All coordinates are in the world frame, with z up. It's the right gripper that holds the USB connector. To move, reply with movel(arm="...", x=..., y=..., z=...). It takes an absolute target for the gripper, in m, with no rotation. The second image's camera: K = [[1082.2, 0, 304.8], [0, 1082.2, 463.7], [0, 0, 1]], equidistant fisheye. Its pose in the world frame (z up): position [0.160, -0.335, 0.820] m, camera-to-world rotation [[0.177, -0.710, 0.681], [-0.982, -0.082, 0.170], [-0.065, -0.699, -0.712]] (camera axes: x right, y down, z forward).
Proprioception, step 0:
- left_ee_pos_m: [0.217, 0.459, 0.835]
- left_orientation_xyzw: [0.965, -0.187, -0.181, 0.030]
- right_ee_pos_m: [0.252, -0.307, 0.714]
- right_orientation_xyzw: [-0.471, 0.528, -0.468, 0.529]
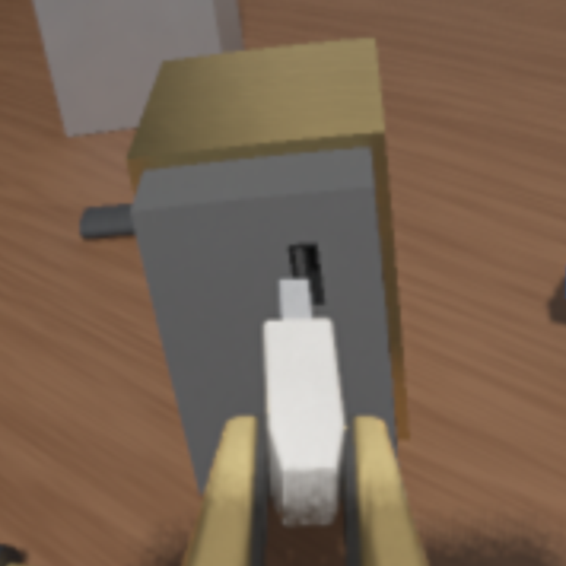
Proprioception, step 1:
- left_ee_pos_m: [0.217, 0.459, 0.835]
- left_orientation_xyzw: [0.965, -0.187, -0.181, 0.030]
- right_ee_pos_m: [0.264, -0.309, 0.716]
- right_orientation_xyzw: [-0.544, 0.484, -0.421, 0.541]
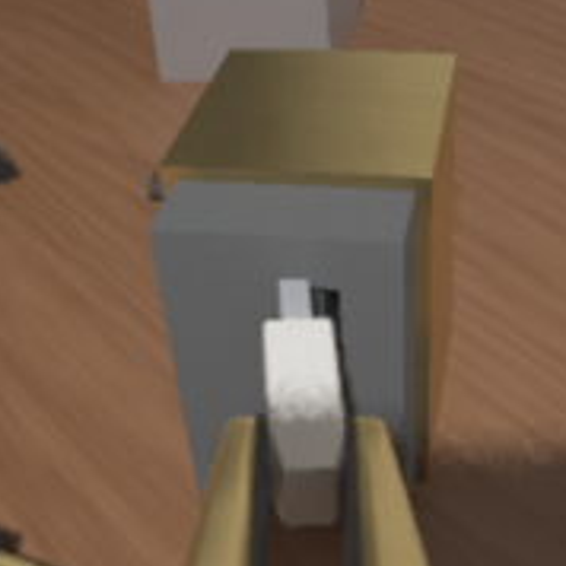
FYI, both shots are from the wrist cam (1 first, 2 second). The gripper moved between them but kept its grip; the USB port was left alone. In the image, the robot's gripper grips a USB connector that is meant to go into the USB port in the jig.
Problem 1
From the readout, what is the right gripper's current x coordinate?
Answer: 0.264 m
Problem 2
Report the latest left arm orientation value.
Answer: [0.965, -0.187, -0.181, 0.030]
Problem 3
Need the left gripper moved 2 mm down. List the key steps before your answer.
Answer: Now at [0.217, 0.459, 0.835]
Move by [0.000, 0.000, -0.002]
x: 0.217 + 0.000 = 0.217
y: 0.459 + 0.000 = 0.459
z: 0.835 - 0.002 = 0.833
Final answer: movel(arm="left", x=0.217, y=0.459, z=0.833)
